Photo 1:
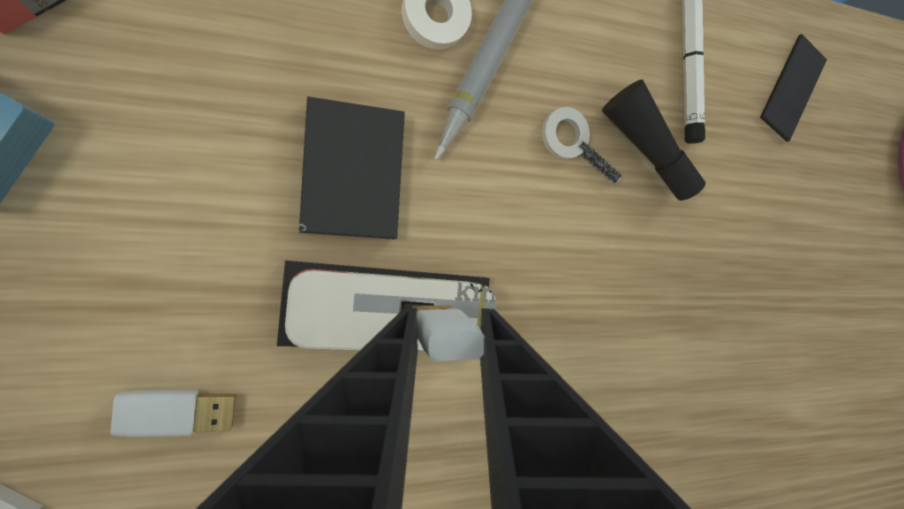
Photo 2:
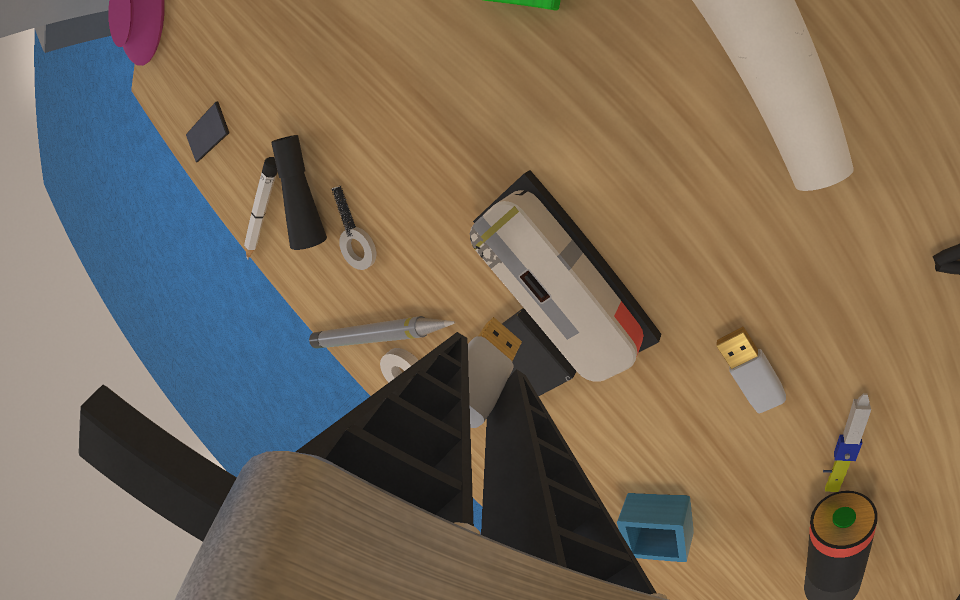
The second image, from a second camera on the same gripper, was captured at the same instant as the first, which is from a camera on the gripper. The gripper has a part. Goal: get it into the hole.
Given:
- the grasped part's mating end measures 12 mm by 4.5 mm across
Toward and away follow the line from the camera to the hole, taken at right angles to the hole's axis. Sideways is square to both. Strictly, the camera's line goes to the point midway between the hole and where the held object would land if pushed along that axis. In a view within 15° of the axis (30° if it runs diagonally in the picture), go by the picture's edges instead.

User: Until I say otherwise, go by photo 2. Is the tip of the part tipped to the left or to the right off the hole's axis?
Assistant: Left
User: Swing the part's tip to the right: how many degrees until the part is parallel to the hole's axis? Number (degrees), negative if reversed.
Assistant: 7
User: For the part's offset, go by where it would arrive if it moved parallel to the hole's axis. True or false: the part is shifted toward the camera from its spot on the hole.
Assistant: False
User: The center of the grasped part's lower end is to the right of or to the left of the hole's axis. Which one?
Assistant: Right
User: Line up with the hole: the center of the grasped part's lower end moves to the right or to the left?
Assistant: Left
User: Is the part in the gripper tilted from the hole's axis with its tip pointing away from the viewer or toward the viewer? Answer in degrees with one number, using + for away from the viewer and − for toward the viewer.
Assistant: 4
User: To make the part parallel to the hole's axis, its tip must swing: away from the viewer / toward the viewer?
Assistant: Toward
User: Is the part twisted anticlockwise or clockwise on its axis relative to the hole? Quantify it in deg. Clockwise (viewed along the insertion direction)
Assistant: 6° anticlockwise
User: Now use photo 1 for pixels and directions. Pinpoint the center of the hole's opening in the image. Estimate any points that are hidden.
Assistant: (417, 308)
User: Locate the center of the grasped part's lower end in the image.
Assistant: (431, 312)
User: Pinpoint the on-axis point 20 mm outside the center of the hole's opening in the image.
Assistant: (432, 316)
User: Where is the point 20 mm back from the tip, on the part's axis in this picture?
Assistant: (444, 328)
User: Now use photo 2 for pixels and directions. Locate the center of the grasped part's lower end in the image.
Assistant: (503, 332)
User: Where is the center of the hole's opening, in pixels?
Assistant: (534, 286)
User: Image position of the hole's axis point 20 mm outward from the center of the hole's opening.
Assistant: (511, 314)
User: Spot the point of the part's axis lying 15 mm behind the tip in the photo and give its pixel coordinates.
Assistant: (487, 361)
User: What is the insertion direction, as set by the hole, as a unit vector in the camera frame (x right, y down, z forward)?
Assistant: [0.47, -0.46, 0.75]
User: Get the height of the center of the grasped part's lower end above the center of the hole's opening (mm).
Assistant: 26.4
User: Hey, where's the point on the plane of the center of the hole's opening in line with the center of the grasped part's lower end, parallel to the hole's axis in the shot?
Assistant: (536, 294)
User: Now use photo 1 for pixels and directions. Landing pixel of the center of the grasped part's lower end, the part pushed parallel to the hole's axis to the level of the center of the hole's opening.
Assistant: (411, 303)
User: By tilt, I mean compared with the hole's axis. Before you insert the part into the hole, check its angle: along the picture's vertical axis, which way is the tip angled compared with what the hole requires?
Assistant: Up
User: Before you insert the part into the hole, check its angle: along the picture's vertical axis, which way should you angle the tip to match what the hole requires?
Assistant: Down
